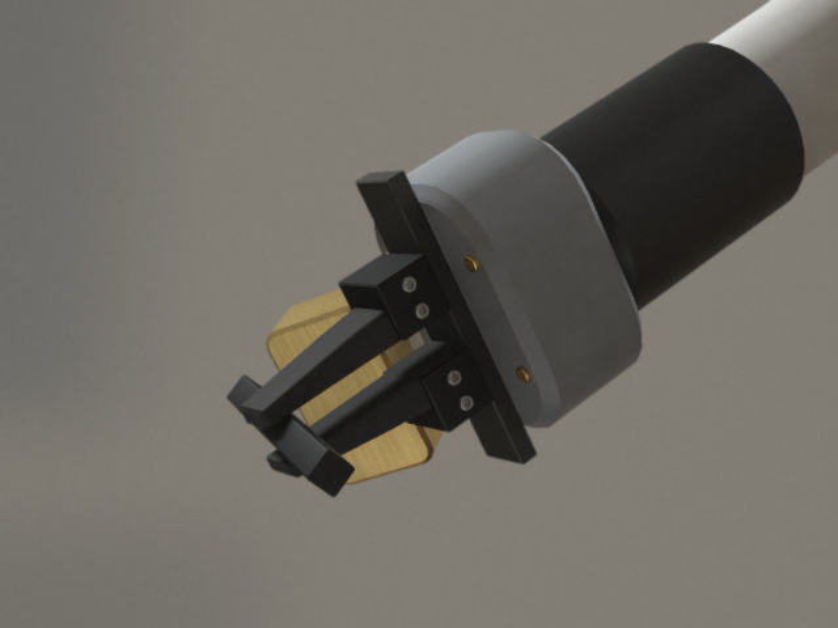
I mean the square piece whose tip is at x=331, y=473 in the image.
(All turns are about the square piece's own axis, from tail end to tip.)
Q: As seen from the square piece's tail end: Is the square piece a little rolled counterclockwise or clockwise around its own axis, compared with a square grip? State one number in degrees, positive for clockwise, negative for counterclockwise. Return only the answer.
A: 26

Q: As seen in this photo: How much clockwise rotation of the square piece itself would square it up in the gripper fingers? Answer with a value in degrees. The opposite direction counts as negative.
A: 26

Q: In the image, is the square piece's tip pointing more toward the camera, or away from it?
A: Toward
